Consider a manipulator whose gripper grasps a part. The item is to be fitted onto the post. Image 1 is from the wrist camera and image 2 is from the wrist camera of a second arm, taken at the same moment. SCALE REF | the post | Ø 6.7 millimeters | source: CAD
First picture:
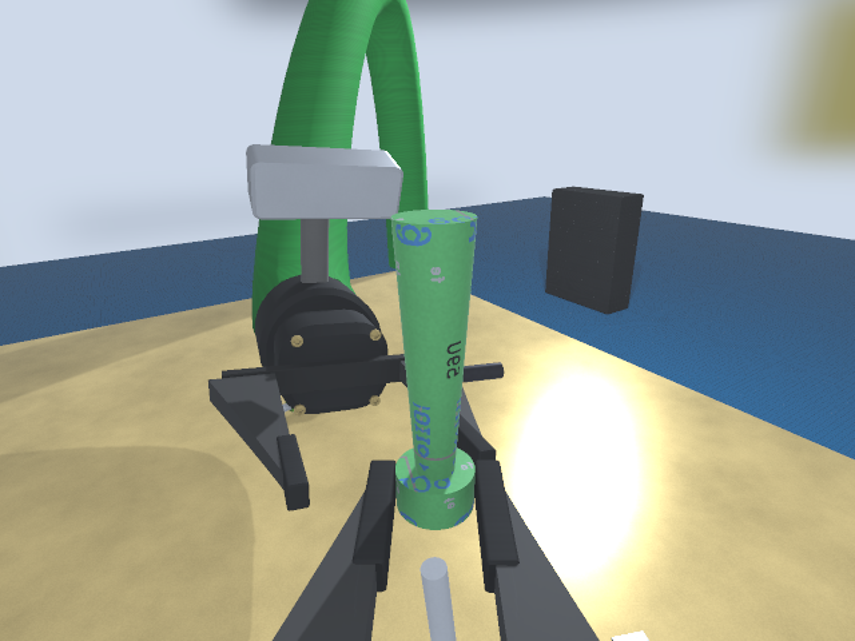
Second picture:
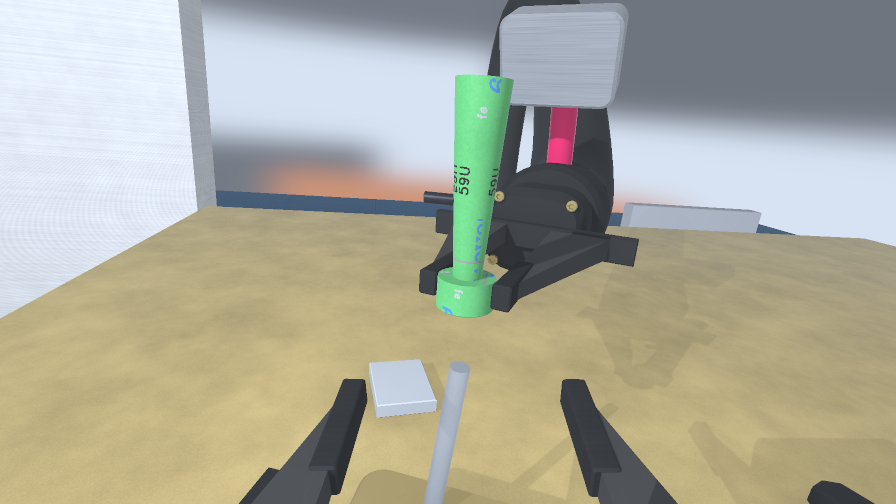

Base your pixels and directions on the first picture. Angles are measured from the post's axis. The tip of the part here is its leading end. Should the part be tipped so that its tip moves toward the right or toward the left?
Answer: Its tip should move toward the right.
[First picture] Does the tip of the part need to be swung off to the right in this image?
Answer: Yes.
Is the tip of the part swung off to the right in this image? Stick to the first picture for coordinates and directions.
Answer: No.
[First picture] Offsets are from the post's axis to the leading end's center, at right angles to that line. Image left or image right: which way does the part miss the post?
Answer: Image right
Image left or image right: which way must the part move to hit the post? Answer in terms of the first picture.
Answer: Image left
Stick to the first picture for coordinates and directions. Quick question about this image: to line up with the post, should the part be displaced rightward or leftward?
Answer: It should be displaced leftward.
